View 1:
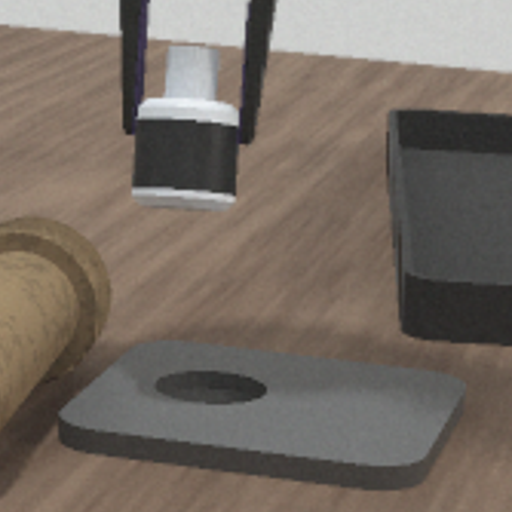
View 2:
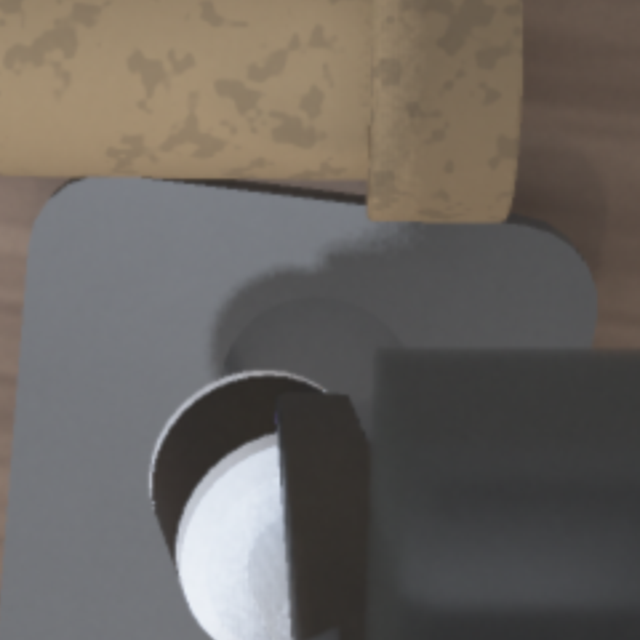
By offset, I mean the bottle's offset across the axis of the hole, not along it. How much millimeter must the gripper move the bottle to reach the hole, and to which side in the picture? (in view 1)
8.4 mm to the right
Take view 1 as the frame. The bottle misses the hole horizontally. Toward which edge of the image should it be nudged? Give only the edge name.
right
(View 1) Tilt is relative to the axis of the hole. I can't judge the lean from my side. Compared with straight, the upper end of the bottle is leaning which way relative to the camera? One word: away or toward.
away
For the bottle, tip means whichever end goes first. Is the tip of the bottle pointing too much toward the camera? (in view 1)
Yes
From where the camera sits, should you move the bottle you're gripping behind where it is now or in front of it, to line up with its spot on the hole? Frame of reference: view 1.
Behind
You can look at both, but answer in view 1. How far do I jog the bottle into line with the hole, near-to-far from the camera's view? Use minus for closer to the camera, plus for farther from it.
+5.1 mm
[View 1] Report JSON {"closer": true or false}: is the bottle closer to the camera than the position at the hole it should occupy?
{"closer": true}
